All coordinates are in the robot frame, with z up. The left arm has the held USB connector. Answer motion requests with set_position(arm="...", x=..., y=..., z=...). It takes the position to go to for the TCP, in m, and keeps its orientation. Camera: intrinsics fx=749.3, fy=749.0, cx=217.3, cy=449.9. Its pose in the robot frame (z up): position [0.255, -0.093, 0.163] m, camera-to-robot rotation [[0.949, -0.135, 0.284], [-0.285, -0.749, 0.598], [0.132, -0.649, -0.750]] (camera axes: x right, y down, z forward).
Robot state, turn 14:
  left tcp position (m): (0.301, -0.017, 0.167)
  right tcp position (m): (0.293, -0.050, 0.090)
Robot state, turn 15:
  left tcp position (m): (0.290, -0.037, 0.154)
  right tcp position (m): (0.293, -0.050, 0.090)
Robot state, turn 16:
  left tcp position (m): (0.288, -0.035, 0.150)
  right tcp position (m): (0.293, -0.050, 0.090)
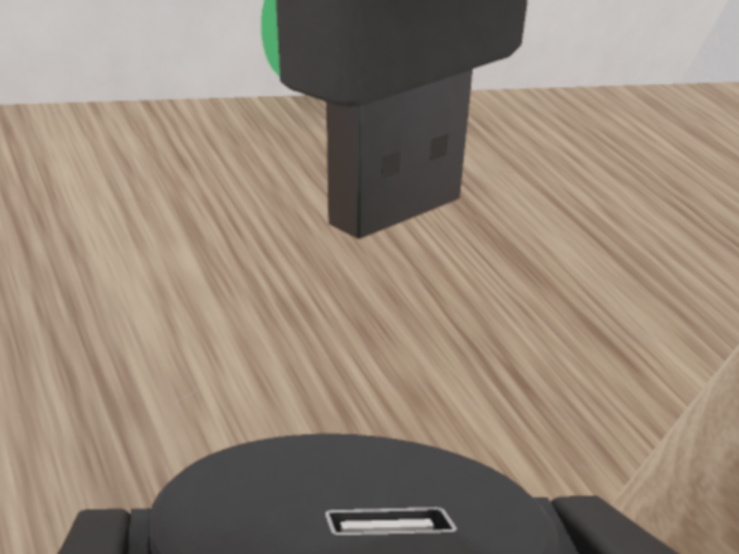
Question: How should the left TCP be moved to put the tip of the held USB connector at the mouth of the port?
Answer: set_position(arm="left", x=0.289, y=-0.051, z=0.123)
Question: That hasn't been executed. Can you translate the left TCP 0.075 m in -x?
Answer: set_position(arm="left", x=0.213, y=-0.035, z=0.150)
